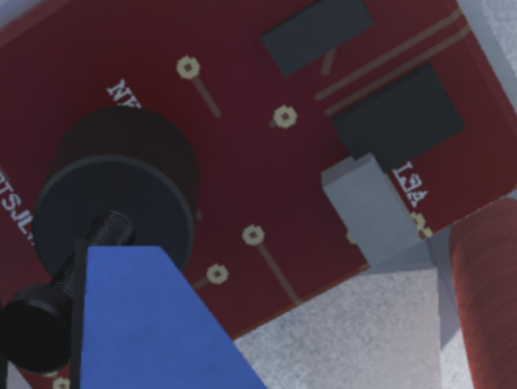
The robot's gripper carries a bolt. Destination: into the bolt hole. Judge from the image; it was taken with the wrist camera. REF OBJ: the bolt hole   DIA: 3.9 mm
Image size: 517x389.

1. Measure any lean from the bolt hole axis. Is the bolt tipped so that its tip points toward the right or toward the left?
Its tip points toward the right.
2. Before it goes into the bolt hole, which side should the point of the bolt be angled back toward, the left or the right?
It should be angled back toward the left.
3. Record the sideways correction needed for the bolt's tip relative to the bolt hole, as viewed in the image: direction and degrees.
Left, 11°
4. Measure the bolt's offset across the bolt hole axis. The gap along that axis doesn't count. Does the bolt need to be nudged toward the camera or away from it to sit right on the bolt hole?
Away from it
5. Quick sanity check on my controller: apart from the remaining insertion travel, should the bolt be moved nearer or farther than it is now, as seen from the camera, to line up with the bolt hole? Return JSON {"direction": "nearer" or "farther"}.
{"direction": "farther"}
